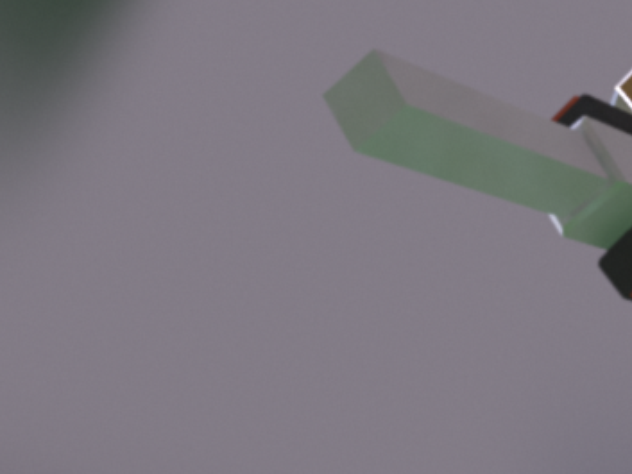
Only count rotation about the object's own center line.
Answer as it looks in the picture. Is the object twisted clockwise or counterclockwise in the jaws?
Clockwise
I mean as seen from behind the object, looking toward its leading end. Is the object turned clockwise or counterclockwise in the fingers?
Counterclockwise
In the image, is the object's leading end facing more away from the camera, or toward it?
Toward
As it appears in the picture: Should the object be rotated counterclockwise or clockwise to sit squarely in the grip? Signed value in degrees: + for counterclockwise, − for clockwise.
6
